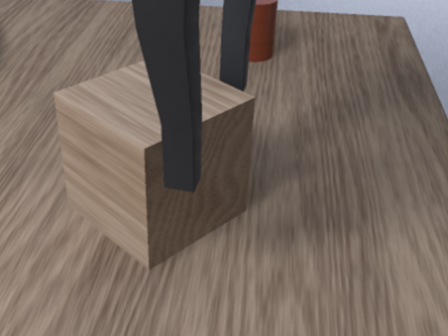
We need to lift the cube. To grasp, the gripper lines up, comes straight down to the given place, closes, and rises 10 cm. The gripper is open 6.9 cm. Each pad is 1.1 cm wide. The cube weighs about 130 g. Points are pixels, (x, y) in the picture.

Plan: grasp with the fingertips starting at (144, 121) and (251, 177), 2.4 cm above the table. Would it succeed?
Yes.
